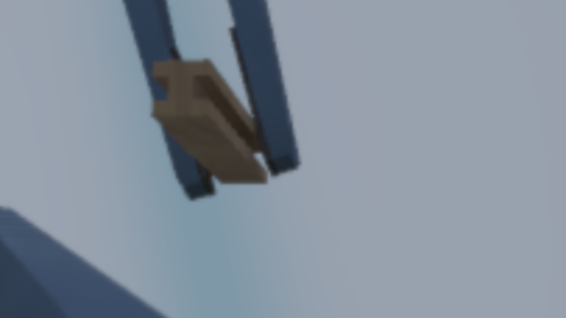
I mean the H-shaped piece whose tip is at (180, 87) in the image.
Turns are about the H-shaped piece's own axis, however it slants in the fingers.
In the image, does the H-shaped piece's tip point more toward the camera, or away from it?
Toward

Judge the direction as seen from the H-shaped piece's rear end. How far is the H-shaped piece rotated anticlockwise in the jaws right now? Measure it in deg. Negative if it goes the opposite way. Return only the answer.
17.3

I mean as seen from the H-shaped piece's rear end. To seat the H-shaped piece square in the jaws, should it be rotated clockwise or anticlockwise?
Clockwise

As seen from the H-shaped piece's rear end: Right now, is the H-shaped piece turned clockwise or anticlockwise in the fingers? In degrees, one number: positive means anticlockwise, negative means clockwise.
17.3

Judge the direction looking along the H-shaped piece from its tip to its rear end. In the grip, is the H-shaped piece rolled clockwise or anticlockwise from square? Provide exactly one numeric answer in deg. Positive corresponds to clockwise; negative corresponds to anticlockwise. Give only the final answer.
17.3
